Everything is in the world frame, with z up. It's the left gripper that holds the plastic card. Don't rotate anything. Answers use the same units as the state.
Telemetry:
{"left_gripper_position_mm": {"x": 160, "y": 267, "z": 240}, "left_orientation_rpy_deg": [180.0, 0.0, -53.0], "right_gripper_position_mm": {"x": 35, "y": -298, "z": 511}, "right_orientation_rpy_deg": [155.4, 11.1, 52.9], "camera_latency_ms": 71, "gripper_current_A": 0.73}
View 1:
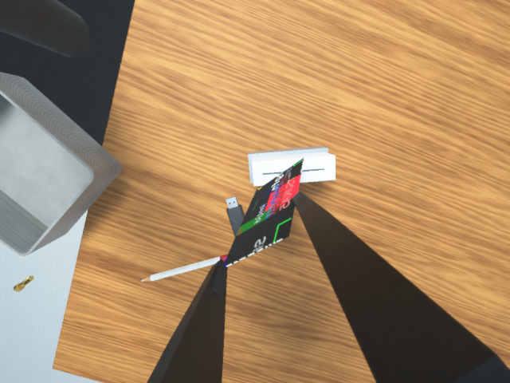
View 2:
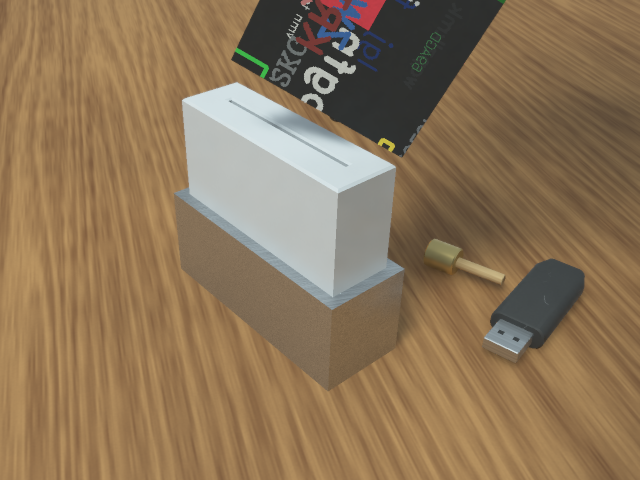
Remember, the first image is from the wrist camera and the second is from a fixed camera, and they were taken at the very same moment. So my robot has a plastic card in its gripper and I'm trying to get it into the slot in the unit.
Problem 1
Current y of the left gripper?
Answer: 267
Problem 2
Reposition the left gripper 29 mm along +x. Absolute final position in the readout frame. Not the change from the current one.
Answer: {"x": 189, "y": 267, "z": 240}
